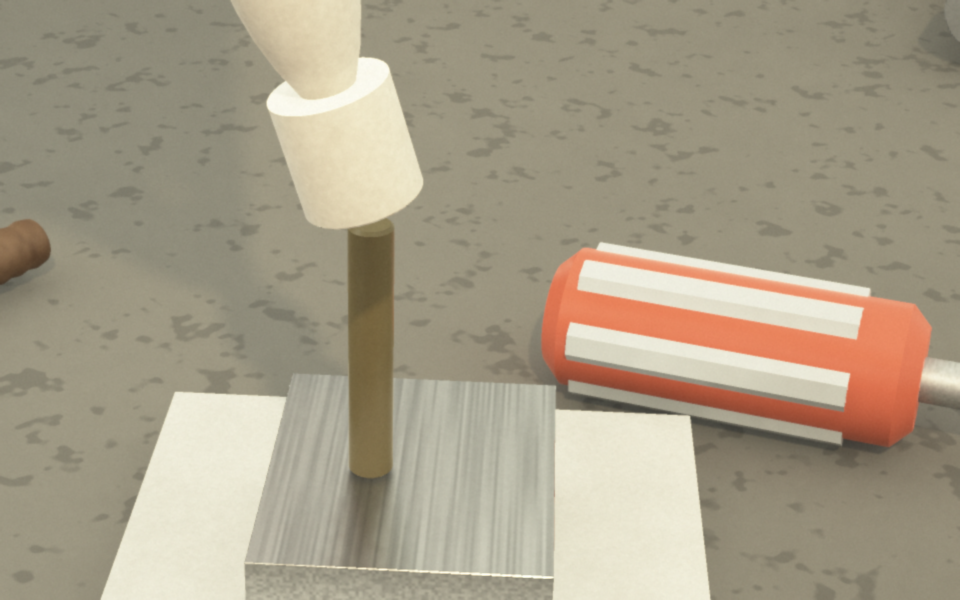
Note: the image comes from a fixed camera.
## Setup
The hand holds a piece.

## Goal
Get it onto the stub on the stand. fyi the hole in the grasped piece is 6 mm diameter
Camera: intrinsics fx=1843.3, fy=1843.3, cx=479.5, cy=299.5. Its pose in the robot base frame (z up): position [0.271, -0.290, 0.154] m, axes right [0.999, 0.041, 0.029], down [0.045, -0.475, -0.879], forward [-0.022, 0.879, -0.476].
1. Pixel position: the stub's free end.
[371, 223]
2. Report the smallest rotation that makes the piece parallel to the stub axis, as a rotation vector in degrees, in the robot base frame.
[-2, 16, 0]
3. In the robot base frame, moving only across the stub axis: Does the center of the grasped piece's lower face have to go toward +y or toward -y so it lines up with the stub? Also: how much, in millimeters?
+y, 17.6 mm
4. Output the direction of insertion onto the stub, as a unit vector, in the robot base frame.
[0.00, 0.00, -1.00]
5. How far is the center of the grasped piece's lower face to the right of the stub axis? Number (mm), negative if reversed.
-0.7
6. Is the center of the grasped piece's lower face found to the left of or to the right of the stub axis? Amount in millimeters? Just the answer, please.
Left, 0.7 mm
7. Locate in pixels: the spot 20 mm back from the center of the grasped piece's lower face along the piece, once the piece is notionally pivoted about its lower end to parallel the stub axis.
[364, 19]
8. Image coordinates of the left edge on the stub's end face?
[351, 223]
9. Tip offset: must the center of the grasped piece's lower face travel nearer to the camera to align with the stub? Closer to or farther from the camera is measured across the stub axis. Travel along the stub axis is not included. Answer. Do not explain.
No
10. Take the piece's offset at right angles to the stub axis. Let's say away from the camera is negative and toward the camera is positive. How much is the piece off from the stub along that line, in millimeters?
+17.6 mm
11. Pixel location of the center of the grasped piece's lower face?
[364, 199]
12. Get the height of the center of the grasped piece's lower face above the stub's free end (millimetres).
11.5 mm
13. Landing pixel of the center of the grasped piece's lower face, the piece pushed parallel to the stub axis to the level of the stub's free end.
[364, 294]
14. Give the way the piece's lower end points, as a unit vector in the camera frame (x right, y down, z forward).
[0.25, 0.84, 0.48]
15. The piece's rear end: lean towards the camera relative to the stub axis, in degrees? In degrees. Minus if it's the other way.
0
